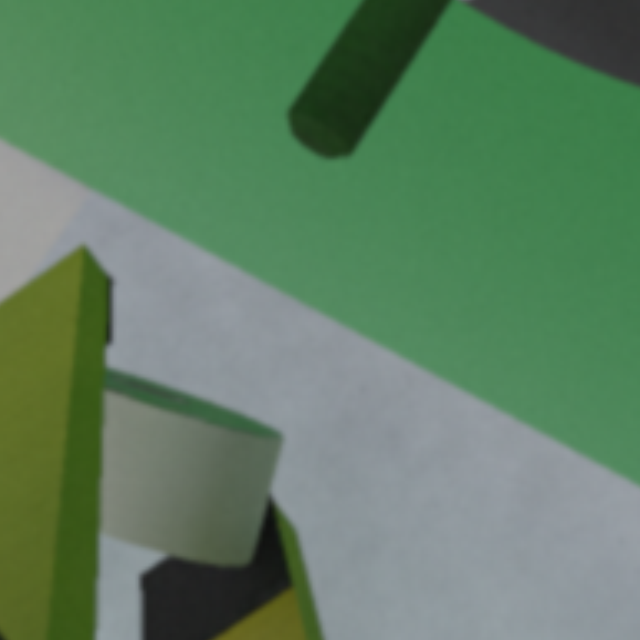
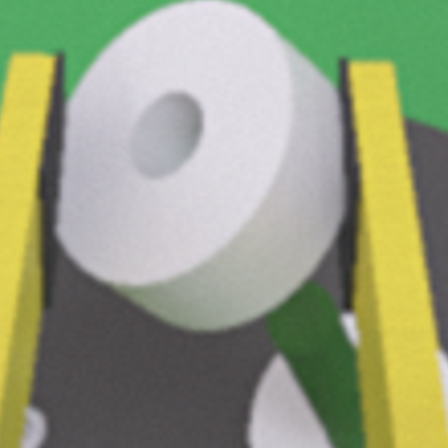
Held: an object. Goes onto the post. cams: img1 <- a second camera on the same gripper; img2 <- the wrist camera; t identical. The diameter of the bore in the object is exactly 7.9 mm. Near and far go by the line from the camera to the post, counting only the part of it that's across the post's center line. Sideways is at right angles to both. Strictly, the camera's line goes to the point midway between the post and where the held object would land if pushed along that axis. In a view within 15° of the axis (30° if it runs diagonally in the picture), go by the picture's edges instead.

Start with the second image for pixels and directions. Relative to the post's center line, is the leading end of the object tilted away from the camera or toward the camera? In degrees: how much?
Toward, 8°
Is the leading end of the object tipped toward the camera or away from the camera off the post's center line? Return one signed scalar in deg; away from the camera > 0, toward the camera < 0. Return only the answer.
-8
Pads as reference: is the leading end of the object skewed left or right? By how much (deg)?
Right, 34°
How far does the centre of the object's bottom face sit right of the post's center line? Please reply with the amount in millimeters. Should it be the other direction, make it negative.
0.1
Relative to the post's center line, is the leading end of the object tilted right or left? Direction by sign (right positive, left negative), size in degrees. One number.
16
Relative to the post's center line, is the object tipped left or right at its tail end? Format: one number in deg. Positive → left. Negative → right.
16
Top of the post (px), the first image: (311, 144)
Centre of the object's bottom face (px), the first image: (149, 389)
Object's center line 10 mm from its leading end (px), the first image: (115, 501)
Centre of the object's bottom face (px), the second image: (232, 184)
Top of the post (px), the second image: (298, 311)
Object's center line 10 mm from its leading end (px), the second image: (171, 137)
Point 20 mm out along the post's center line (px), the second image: (251, 222)
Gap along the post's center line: 27.5 mm
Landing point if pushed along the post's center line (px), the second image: (298, 311)
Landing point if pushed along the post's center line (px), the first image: (311, 144)
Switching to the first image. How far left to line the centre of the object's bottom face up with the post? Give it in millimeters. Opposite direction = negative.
-0.1
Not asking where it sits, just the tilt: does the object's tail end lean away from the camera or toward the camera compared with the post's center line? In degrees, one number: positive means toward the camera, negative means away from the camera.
-6
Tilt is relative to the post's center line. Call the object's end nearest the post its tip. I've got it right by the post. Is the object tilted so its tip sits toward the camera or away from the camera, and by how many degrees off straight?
Tip toward the camera, 6°
